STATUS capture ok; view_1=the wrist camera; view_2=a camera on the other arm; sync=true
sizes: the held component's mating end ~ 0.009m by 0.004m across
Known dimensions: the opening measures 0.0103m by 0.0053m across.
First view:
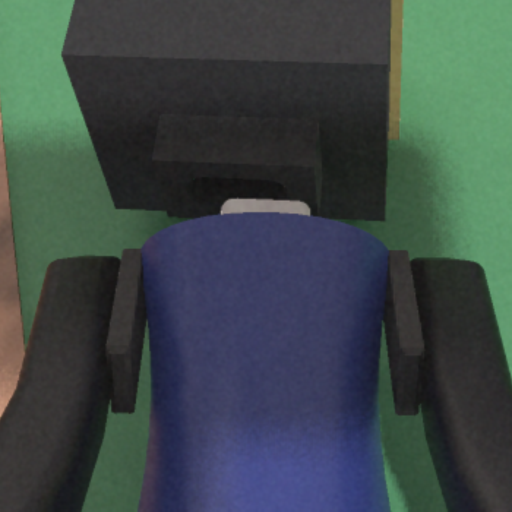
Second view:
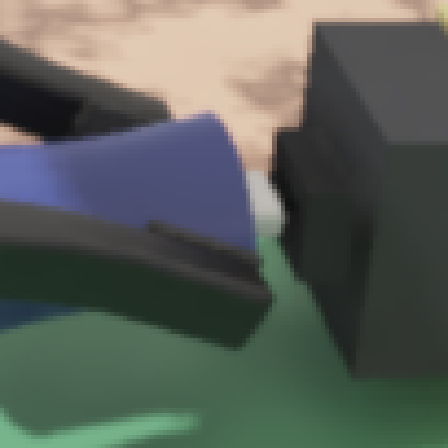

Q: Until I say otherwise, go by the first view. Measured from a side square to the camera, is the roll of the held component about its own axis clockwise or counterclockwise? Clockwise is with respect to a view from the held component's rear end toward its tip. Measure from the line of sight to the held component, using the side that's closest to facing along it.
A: Clockwise

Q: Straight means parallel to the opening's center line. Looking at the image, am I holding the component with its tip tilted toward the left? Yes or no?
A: Yes

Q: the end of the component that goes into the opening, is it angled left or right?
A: left

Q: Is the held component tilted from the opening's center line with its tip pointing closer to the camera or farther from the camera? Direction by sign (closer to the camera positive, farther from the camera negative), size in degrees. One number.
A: 2

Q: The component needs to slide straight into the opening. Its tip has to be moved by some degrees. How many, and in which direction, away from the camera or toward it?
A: 2 degrees, away from the camera.

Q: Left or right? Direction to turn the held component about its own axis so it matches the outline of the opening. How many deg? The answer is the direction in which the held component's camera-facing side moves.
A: Left, 9 deg

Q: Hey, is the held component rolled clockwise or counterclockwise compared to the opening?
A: Clockwise

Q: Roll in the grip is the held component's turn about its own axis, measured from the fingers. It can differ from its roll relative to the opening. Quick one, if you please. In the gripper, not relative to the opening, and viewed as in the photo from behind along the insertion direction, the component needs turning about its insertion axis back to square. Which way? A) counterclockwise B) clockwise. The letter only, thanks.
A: A

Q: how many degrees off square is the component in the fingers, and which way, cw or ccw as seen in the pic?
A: 5° cw

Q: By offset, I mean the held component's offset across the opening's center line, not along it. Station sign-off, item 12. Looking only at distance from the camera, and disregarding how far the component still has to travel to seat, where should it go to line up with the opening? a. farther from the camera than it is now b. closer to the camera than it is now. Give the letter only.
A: a

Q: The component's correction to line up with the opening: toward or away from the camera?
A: Away

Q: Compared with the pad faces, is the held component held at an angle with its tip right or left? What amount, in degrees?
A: 0 deg

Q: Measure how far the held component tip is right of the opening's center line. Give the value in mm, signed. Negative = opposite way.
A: 3.0
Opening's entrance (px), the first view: (237, 193)
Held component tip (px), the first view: (265, 208)
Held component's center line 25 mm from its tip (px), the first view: (264, 457)
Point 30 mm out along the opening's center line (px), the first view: (201, 480)
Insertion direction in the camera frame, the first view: [0.10, -0.80, 0.59]
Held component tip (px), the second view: (270, 202)
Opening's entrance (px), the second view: (285, 204)
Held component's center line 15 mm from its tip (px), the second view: (143, 218)
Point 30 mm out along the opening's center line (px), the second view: (30, 211)
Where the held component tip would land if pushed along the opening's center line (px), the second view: (295, 202)
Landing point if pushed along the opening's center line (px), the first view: (268, 183)
